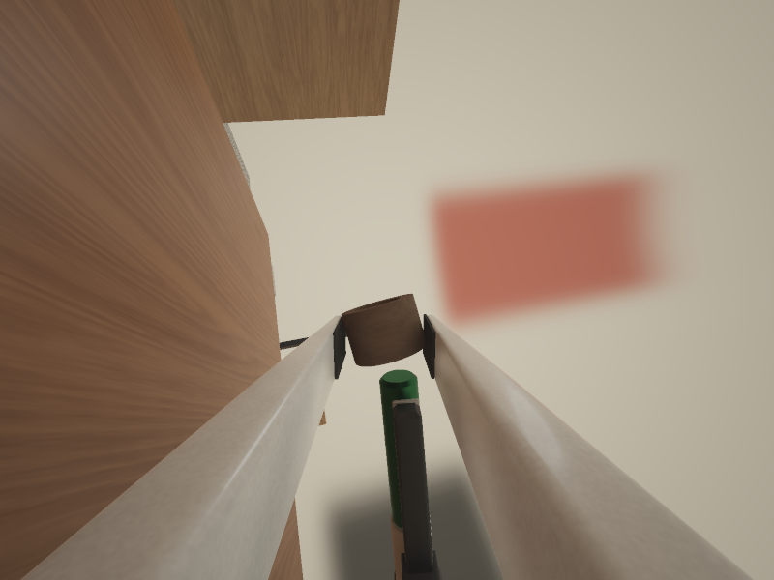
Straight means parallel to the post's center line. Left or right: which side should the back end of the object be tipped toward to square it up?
Right
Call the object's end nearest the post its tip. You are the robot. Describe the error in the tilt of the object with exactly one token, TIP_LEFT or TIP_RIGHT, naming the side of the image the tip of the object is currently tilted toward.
TIP_RIGHT
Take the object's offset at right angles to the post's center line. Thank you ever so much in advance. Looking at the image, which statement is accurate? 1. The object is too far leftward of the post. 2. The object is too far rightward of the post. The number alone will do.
1
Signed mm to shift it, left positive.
-2 mm
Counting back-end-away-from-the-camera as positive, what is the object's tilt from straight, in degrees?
5 degrees
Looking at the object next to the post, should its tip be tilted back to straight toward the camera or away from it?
Its tip should be tilted back away from the camera.
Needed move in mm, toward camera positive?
-5 mm
